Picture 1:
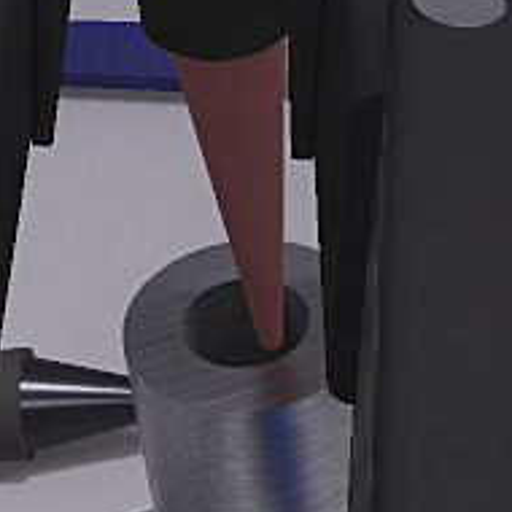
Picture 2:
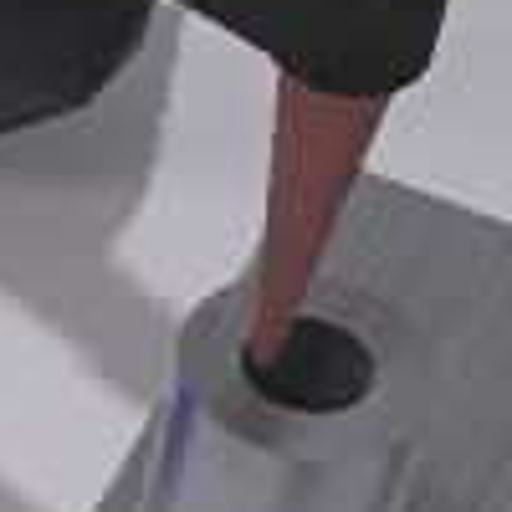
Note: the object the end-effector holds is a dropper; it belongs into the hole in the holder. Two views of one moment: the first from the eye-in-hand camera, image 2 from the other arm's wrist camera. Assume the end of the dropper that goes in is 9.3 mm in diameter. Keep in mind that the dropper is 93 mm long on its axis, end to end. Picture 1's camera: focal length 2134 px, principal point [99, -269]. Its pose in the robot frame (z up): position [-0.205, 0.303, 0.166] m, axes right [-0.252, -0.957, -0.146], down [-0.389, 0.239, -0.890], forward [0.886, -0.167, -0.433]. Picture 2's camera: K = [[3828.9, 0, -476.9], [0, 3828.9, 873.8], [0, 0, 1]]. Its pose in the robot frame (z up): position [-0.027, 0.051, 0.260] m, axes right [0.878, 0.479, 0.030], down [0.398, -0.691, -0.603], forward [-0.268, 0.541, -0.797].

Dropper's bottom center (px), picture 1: [271, 341]
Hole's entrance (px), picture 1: [245, 321]
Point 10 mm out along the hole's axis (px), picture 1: [231, 227]
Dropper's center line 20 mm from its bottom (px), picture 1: [242, 145]
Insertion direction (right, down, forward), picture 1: [0.15, 0.89, 0.43]
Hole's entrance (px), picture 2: [307, 364]
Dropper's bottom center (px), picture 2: [264, 357]
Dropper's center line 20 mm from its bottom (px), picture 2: [313, 169]
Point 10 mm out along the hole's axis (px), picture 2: [332, 273]
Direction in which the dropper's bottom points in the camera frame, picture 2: [-0.03, 0.60, 0.80]
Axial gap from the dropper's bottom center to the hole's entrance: 0.2 mm
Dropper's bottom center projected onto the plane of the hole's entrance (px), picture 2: [263, 359]
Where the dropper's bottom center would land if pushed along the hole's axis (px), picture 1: [271, 342]

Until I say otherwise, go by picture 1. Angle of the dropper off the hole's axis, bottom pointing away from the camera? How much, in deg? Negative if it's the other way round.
0

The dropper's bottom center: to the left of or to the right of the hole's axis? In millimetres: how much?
Right, 1.9 mm

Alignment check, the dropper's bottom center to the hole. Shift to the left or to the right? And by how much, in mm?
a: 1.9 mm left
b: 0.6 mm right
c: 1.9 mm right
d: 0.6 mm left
a

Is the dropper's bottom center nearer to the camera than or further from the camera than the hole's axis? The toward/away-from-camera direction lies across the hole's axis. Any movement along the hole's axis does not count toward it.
Nearer

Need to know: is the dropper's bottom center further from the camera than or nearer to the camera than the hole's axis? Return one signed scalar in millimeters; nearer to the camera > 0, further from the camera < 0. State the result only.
2.9
